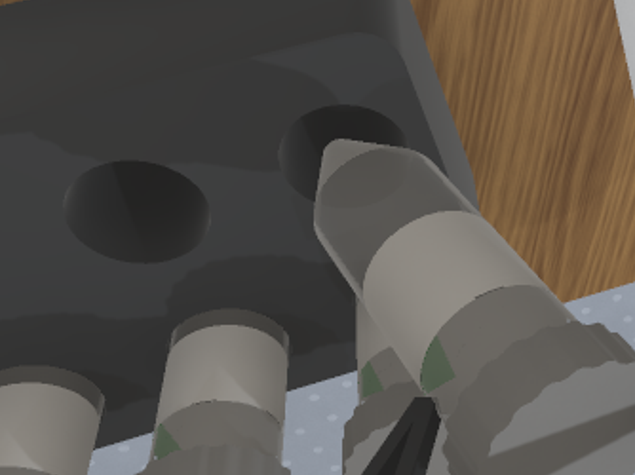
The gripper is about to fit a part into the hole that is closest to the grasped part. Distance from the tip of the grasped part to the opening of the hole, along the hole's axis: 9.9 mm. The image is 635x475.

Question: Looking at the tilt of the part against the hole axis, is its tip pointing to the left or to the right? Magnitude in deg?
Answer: 19° left

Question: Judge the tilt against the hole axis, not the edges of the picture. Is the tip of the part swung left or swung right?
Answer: It's swung left.

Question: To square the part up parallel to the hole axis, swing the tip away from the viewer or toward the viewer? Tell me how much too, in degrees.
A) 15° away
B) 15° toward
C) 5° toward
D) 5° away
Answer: C

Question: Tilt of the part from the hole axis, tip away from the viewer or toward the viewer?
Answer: Away

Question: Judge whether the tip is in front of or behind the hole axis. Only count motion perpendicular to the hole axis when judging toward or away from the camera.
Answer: In front

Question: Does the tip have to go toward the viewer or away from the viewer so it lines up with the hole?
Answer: Away

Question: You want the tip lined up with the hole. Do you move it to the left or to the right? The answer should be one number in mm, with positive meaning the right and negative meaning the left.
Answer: +1.5
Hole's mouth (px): [346, 158]
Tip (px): [338, 152]
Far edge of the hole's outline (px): [346, 208]
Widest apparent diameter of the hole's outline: 133 px
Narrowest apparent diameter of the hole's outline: 103 px
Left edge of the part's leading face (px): [323, 155]
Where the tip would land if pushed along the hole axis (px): [338, 127]
